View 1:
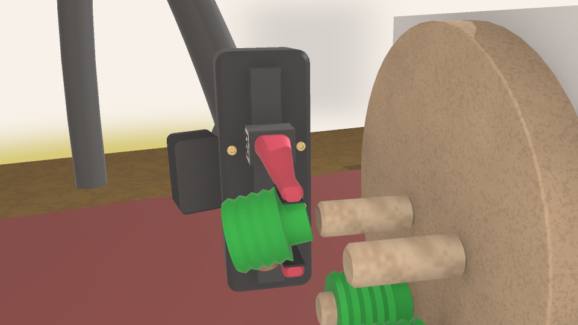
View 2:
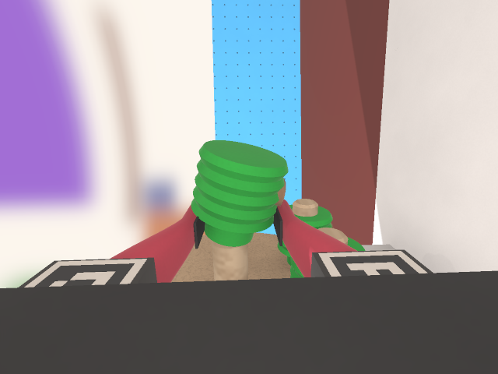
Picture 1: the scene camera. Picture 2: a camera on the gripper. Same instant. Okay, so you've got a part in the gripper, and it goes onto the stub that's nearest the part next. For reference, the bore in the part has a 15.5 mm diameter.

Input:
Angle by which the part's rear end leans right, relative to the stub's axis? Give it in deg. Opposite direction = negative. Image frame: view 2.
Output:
13

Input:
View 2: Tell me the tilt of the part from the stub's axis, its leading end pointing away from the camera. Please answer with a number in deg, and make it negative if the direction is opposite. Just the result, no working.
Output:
8

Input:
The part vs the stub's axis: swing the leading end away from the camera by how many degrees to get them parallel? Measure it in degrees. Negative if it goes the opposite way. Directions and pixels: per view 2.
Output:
-8

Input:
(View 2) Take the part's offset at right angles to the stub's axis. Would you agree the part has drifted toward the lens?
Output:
Yes
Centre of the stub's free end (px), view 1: [318, 219]
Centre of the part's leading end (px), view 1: [308, 217]
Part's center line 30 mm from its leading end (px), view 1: [236, 235]
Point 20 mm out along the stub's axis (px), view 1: [268, 223]
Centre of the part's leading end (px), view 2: [228, 231]
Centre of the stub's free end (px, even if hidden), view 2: [229, 236]
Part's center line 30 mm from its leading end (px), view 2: [244, 158]
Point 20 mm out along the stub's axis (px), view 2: [227, 188]
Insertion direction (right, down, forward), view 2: [0.01, 0.97, 0.26]
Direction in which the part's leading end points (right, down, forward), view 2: [-0.22, 0.91, 0.36]
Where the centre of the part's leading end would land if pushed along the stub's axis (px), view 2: [228, 240]
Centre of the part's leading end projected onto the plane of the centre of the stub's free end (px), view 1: [316, 216]

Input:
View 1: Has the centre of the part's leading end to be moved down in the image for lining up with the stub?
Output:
Yes

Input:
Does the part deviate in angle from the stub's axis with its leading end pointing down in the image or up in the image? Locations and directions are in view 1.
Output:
Up
